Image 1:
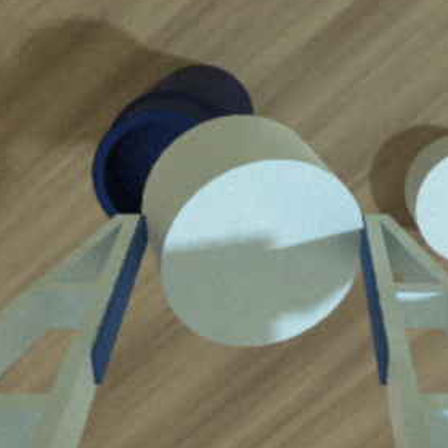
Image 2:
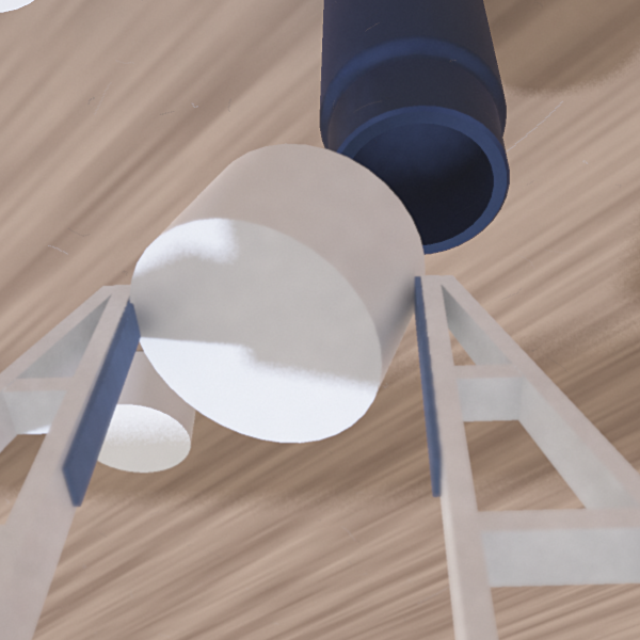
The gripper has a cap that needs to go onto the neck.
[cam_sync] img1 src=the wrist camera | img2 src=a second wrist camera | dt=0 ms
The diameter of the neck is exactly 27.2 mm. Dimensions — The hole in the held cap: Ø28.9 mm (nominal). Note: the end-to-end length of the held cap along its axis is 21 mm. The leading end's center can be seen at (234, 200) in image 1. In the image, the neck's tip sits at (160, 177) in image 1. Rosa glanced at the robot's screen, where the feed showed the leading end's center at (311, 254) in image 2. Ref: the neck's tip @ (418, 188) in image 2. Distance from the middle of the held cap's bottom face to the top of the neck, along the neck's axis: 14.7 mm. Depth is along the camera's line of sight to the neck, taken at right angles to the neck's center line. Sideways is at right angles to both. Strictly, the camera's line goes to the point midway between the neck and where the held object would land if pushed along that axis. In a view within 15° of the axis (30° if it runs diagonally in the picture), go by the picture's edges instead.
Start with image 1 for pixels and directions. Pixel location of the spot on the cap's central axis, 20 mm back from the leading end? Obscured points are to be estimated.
(265, 255)

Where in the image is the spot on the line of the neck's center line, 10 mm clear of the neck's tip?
(151, 191)

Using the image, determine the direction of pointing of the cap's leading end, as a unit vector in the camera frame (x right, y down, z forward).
[-0.31, -0.36, 0.88]

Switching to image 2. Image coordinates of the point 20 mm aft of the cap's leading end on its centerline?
(254, 336)

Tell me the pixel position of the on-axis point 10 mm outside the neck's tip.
(422, 231)

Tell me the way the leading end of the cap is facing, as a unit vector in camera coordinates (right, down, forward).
[0.30, -0.58, 0.75]

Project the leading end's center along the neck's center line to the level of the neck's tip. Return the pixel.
(313, 189)

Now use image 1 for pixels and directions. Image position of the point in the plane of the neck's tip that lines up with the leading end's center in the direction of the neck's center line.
(239, 179)

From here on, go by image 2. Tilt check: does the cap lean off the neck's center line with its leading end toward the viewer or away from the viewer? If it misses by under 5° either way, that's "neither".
Away

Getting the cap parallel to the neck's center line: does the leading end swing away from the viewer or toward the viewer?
Toward

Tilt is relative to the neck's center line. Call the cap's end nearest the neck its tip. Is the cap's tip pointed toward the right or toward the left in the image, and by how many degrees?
Toward the right, 17.9°

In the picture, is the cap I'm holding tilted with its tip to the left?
No

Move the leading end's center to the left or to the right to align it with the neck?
Right

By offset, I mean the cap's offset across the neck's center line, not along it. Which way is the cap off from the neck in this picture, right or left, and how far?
Left, 16 mm

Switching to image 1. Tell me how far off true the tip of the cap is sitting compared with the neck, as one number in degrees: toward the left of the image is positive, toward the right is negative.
20.4°

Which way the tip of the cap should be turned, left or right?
It should be turned to the right.

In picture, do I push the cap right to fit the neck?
No
